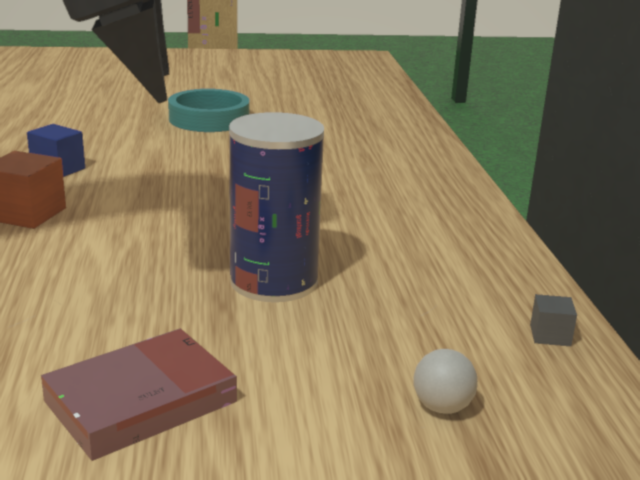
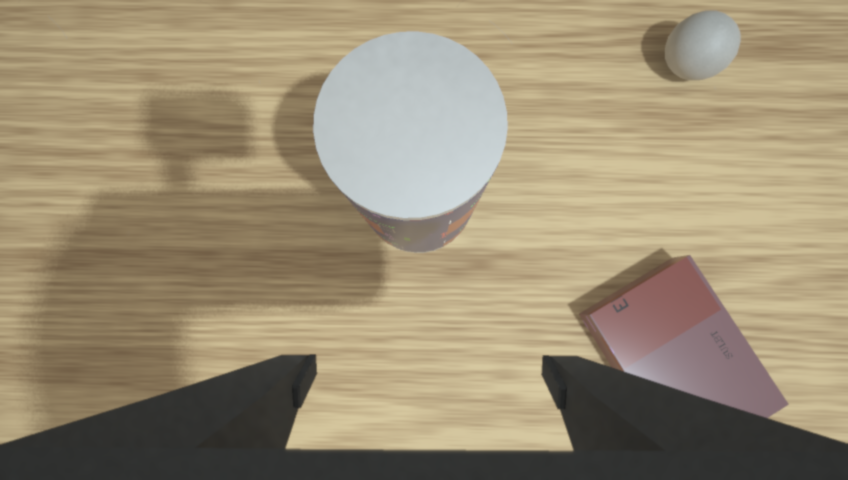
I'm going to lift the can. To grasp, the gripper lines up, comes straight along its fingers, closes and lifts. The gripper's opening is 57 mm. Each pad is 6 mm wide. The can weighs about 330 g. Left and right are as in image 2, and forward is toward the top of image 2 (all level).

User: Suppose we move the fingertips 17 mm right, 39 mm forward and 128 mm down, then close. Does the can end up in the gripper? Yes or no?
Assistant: No
